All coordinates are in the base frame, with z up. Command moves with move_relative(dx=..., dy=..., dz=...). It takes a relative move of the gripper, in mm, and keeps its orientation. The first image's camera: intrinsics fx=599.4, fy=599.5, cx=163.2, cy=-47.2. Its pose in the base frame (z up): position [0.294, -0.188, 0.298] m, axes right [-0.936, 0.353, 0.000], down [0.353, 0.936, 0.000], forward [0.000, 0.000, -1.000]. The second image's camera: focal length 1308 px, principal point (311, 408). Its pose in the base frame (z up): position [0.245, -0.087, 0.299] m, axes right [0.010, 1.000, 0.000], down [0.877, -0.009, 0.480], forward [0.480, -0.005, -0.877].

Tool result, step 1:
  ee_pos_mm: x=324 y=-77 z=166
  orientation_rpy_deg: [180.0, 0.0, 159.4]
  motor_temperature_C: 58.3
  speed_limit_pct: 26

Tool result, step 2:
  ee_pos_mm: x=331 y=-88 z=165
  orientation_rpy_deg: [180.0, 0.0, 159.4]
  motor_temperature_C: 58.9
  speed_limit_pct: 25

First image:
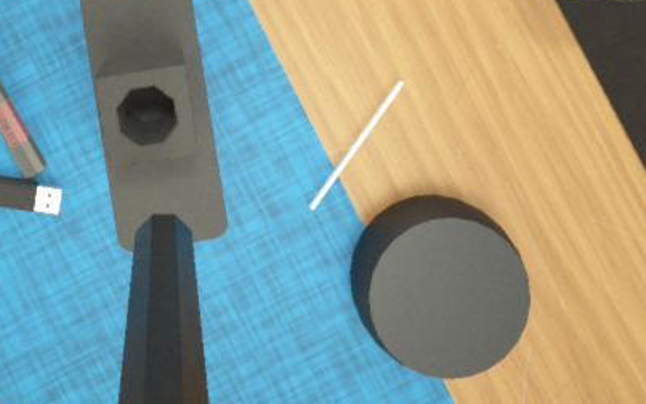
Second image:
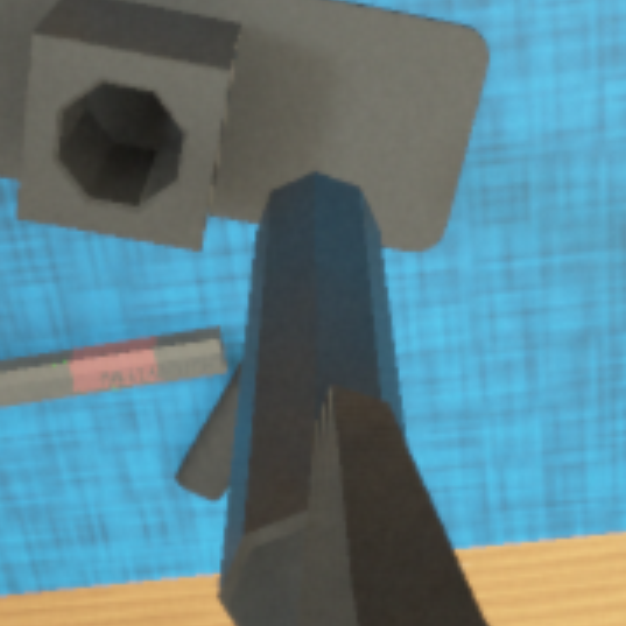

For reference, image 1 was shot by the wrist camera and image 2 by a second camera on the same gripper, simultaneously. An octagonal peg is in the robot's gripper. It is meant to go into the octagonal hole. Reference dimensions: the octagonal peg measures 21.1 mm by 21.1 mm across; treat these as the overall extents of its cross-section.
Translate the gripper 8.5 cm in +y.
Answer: move_relative(dx=0, dy=85, dz=0)

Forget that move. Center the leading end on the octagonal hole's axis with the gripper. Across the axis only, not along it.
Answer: move_relative(dx=-7, dy=-39, dz=0)

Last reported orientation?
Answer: [180.0, 0.0, 159.4]
